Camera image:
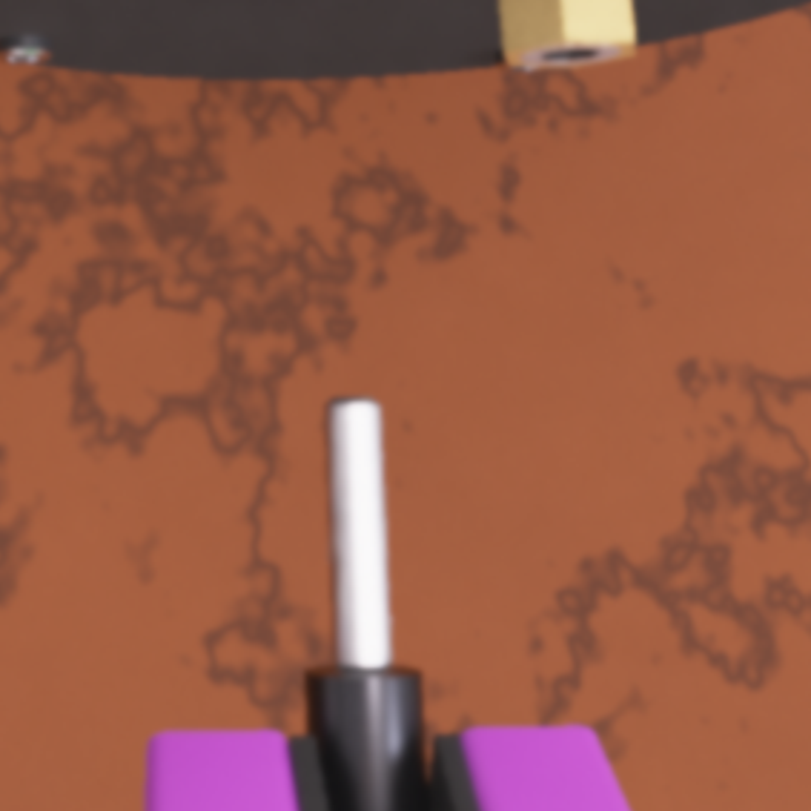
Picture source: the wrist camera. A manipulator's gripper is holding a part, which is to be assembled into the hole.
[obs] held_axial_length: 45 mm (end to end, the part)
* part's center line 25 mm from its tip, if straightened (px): (375, 782)
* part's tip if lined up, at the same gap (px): (601, 391)
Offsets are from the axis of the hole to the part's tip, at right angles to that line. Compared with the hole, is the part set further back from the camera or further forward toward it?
Further forward
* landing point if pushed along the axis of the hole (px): (330, 49)
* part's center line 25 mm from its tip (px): (367, 782)
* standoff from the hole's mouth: 24.7 mm
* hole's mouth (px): (570, 54)
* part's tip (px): (351, 397)
